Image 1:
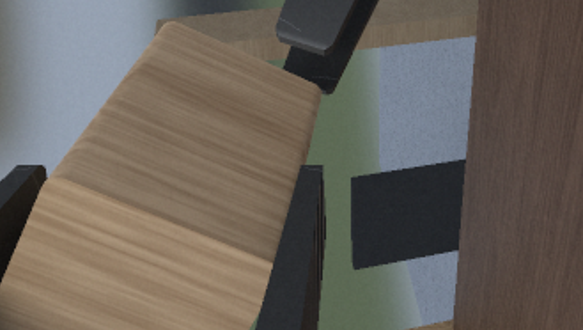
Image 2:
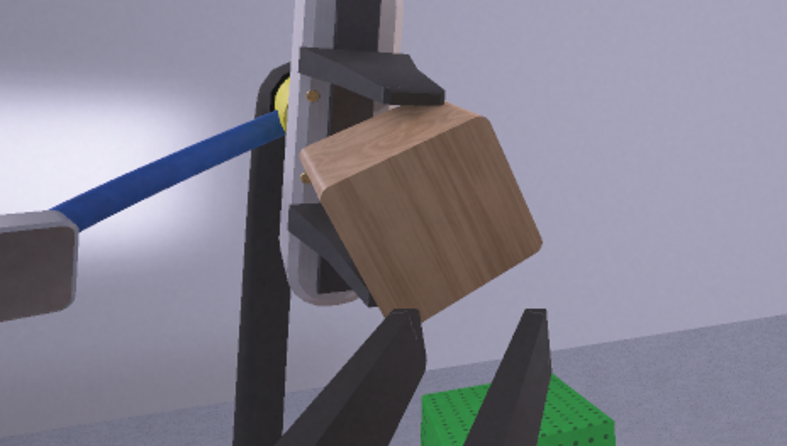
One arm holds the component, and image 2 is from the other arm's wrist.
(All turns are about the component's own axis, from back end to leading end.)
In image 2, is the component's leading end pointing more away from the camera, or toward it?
Toward
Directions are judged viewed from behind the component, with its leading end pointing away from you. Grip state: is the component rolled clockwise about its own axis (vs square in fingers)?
Yes
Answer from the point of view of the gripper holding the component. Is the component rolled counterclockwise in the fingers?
No
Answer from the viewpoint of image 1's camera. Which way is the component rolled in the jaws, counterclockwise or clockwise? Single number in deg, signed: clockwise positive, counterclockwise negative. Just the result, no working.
27.6
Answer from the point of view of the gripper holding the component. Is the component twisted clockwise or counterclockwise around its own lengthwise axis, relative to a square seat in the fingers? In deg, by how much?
Clockwise, 27.6°
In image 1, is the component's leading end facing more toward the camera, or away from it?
Away
